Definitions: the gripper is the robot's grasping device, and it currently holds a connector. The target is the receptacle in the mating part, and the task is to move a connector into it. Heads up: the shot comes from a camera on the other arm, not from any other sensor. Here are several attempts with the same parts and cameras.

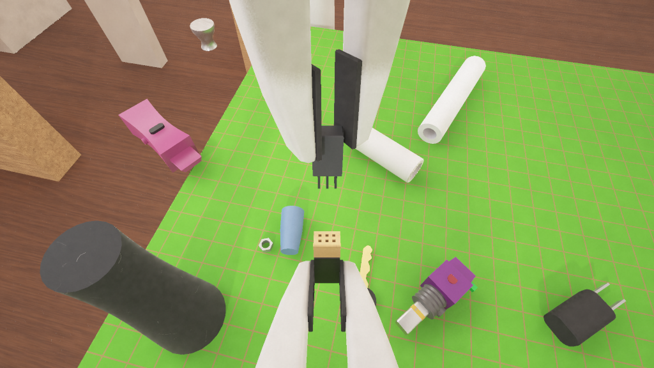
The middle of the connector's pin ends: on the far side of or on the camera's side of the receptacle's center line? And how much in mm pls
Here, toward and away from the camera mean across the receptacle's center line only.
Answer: 0.0 mm
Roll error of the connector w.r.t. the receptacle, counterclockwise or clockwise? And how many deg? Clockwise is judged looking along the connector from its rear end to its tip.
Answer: 0.0°
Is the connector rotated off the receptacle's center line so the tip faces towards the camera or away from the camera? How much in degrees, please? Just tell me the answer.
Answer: 0.0°
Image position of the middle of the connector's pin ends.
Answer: (327, 185)

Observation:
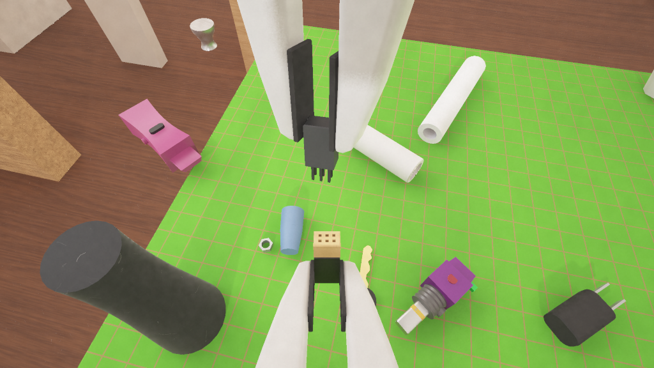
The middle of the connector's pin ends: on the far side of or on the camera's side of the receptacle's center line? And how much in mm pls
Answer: far side, 0.6 mm
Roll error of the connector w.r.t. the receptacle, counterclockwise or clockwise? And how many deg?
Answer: clockwise, 14.2°
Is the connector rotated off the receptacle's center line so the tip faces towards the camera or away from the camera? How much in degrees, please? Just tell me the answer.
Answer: 0.0°
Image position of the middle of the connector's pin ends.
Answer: (322, 177)

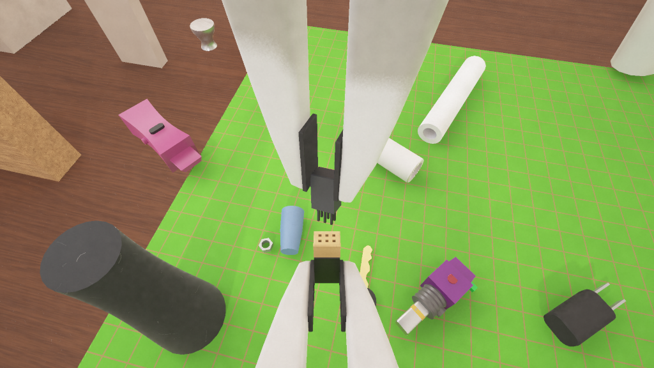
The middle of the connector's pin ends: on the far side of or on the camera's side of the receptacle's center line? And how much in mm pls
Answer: far side, 2.8 mm
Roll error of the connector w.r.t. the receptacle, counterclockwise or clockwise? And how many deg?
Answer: clockwise, 25.7°
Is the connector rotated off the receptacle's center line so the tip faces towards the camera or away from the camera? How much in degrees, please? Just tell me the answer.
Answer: towards, 9.0°
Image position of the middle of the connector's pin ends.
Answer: (326, 220)

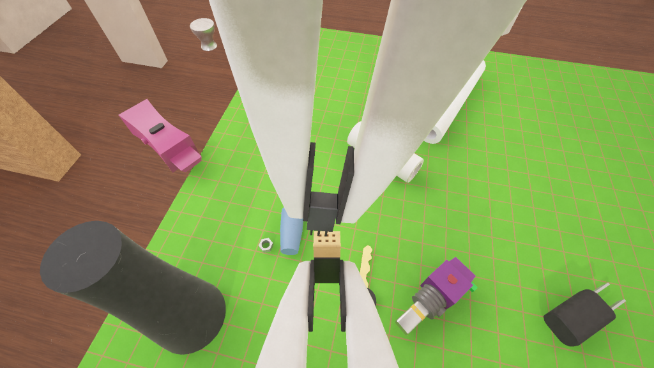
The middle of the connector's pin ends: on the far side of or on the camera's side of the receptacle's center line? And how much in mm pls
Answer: camera's side, 1.1 mm
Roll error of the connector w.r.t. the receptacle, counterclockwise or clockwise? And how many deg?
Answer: clockwise, 1.5°
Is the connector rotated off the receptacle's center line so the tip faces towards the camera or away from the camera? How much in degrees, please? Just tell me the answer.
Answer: away, 12.1°
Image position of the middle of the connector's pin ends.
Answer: (318, 231)

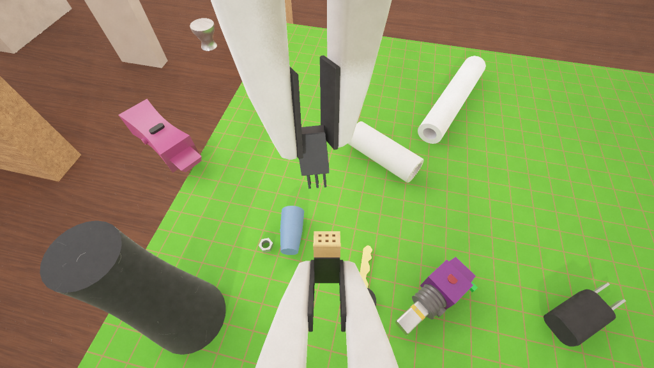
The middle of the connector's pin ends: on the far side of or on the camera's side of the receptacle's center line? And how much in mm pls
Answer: far side, 3.3 mm
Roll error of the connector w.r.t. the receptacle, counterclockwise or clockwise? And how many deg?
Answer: counterclockwise, 1.6°
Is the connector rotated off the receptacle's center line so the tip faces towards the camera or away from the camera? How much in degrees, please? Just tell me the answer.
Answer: towards, 7.3°
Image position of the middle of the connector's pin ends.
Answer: (317, 185)

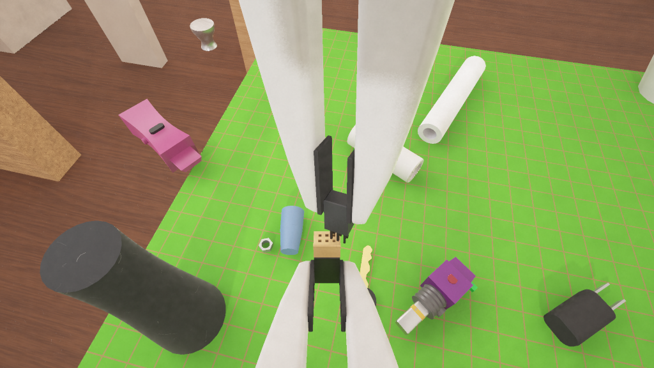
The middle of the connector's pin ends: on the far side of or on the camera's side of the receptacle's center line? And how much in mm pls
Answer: camera's side, 0.3 mm
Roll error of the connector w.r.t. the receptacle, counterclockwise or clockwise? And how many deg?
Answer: clockwise, 24.5°
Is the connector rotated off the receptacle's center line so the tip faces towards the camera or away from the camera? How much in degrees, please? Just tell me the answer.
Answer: away, 0.1°
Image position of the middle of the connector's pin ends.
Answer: (339, 237)
